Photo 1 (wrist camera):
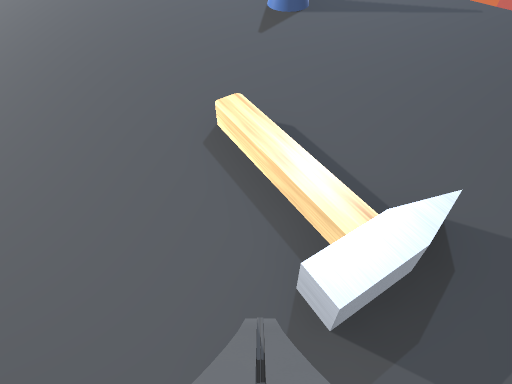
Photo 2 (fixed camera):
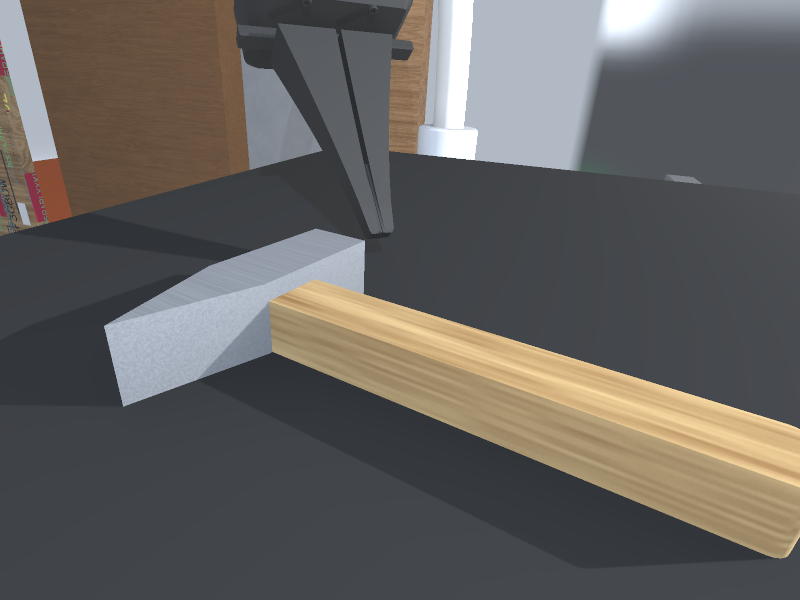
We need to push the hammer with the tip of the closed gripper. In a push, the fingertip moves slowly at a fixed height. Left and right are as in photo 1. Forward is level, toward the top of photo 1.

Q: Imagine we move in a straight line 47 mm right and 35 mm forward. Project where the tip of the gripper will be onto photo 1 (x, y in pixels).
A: [354, 252]

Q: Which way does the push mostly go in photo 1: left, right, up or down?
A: right

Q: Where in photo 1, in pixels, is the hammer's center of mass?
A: [366, 245]

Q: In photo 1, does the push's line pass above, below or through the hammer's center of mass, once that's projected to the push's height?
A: Through it

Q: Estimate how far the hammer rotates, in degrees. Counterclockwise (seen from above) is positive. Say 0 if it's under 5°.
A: 0
